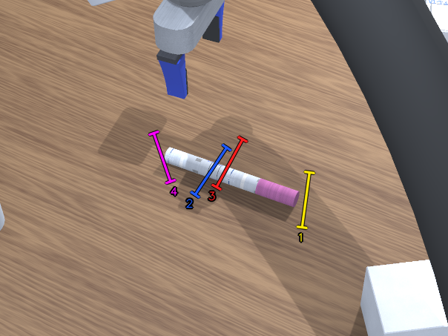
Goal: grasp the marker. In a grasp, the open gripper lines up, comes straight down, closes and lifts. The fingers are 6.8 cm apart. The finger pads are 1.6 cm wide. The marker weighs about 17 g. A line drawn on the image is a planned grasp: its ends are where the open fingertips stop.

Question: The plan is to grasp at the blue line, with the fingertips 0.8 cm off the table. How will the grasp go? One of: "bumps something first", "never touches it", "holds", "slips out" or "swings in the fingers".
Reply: holds
